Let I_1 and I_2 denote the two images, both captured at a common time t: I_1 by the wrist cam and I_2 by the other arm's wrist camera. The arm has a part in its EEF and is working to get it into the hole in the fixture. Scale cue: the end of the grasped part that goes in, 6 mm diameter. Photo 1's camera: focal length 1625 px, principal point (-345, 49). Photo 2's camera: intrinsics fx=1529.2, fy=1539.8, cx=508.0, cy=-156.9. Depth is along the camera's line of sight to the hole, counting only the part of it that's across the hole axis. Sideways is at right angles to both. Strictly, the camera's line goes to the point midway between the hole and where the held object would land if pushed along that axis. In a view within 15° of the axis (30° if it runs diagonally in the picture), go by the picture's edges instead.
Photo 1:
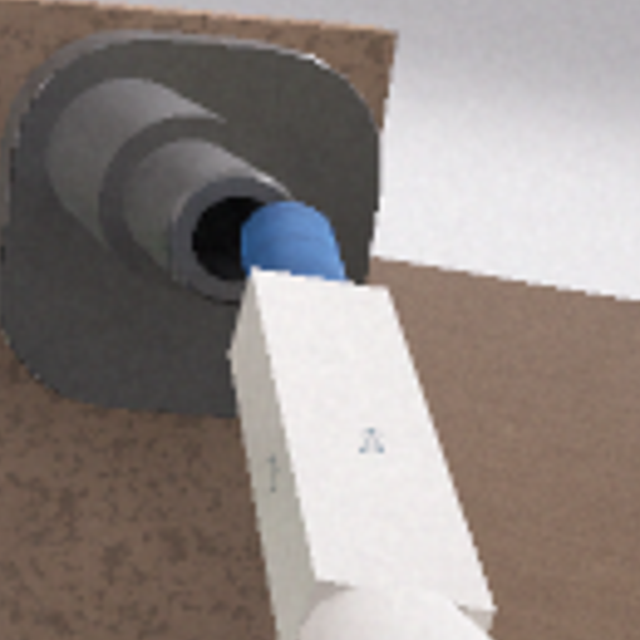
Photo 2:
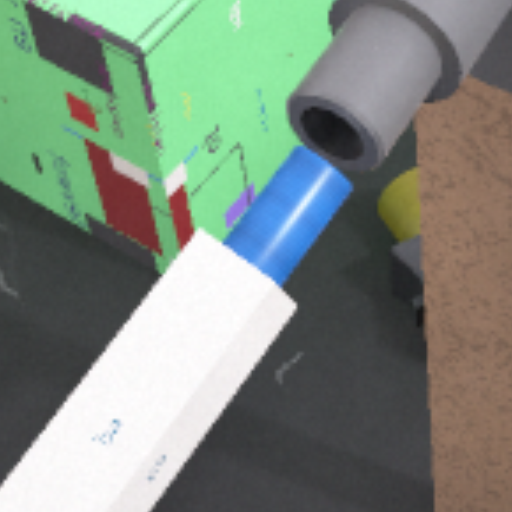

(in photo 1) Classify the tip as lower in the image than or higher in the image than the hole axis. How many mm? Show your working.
Tip at (285, 237), hole at (236, 239)
Gap along the axis ≈ 4.1 mm
Pushed straight in, it lands at (264, 223)
Its miss has a component of 15.9 px toward the top of the picture
Scale that way ≈ 13.58 px/mm
Offset = 15.9 / 13.58 = 1.2 mm
So: Higher, 1.2 mm

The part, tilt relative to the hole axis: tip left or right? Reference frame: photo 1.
Right

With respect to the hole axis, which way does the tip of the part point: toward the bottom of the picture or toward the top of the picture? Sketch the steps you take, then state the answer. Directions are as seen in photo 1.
Tip at (285, 237)
30 mm back along its center line: (360, 538)
If it were straight, that would be at (507, 390)
The difference has a component of 164.0 px toward the bottom of the picture
At about 18.37 px/mm, that's 164.0 / 18.37 = 8.9 mm
Its rear end leans asin(8.9 / 30) = 17° that way, so its tip points toward the top of the picture
So: Up

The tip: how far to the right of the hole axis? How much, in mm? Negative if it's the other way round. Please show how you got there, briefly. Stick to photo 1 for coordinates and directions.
Tip at (285, 237), hole at (236, 239)
Gap along the axis ≈ 4.1 mm
Pushed straight in, it lands at (264, 223)
Its miss has a component of 26.7 px right
Scale that way ≈ 13.97 px/mm
Offset = 26.7 / 13.97 = 1.9 mm
So: 1.9

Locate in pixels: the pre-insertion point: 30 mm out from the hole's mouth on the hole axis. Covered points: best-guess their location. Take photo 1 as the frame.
(430, 384)

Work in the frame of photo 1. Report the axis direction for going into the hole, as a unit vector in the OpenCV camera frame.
[0.01, -0.14, 0.99]

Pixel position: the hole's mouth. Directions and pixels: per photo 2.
(332, 133)

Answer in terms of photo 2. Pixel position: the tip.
(324, 166)

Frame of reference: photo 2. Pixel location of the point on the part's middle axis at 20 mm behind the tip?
(170, 372)

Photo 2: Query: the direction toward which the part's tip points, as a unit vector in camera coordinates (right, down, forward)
[0.57, -0.73, 0.37]

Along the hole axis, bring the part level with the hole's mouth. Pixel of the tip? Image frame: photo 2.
(349, 131)

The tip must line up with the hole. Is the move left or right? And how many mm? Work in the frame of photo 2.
Left, 1.1 mm

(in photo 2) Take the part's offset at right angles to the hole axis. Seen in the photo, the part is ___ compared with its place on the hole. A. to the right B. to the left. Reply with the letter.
A
